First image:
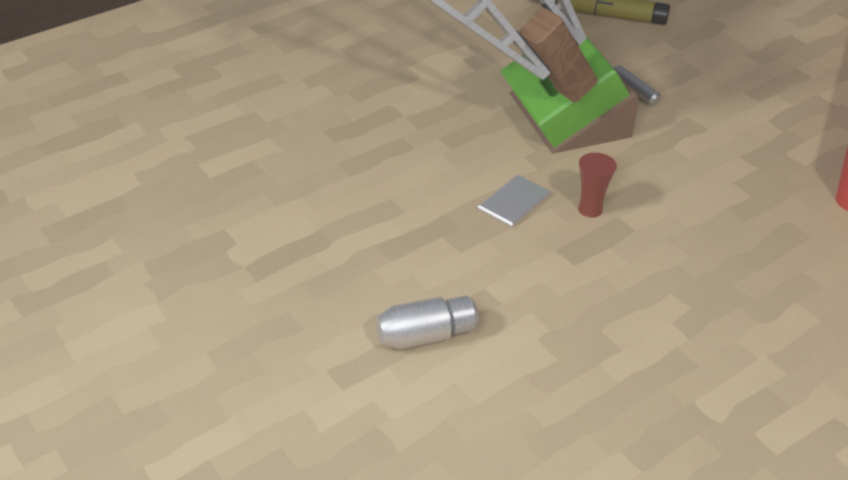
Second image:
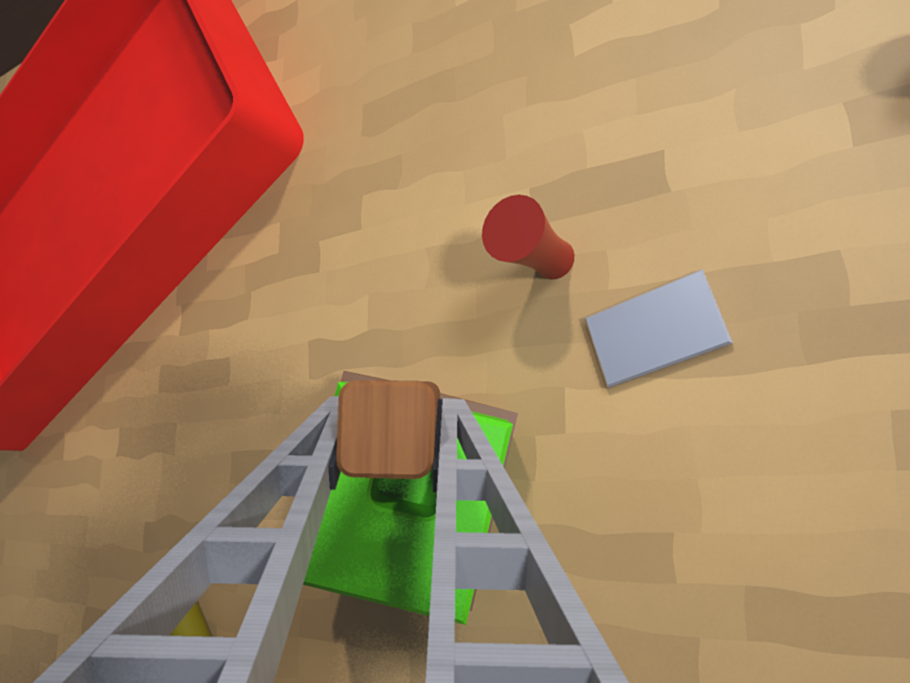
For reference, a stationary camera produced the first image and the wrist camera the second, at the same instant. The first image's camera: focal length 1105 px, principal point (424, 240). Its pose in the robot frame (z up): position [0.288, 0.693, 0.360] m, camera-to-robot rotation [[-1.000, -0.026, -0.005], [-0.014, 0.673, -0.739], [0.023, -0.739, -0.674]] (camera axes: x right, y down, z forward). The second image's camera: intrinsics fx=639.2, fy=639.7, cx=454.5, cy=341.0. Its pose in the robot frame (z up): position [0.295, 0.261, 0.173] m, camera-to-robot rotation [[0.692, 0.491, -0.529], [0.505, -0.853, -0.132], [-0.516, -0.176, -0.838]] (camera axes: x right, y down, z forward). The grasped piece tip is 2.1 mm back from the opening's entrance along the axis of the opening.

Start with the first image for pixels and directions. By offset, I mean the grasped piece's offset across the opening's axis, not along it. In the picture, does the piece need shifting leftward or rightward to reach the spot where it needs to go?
It needs shifting leftward.
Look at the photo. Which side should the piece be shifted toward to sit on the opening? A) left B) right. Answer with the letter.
A
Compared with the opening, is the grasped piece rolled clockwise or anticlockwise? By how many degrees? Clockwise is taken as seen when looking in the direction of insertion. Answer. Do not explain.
Anticlockwise, 12°
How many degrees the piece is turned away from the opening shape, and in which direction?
12° counterclockwise
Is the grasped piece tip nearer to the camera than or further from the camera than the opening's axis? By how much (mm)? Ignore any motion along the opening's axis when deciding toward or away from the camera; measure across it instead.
Nearer, 15 mm
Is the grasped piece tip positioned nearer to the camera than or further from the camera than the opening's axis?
Nearer
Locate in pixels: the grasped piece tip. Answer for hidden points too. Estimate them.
(578, 85)
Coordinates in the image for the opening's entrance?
(559, 77)
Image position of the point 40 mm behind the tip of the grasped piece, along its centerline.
(547, 35)
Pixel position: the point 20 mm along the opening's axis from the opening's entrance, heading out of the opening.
(543, 53)
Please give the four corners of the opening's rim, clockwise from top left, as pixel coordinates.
(537, 78), (566, 58), (581, 76), (551, 97)
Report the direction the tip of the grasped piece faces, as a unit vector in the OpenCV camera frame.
[0.48, 0.52, 0.71]
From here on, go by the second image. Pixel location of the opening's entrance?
(409, 477)
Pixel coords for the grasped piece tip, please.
(405, 415)
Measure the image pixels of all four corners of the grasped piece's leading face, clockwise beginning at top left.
(375, 383), (437, 385), (435, 447), (373, 445)
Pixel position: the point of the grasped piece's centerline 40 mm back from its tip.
(389, 426)
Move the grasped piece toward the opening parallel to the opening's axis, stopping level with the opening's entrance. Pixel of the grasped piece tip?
(406, 415)
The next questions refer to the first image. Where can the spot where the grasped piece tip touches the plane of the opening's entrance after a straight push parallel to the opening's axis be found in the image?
(579, 88)
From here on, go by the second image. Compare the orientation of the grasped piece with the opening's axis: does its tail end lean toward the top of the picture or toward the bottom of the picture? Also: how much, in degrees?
0°
